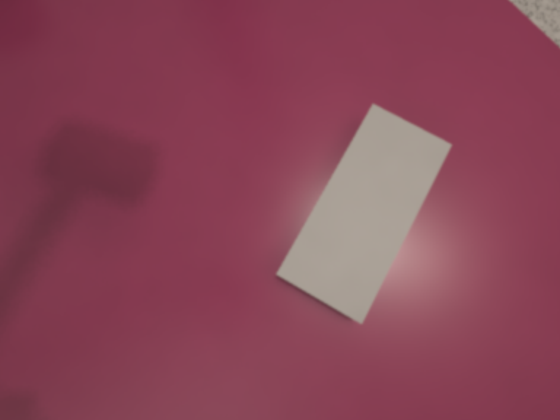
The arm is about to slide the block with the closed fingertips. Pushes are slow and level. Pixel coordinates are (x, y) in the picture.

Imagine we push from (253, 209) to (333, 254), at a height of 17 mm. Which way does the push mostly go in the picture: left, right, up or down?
right

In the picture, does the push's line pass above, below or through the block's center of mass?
Below it

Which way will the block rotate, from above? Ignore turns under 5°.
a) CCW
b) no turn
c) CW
a
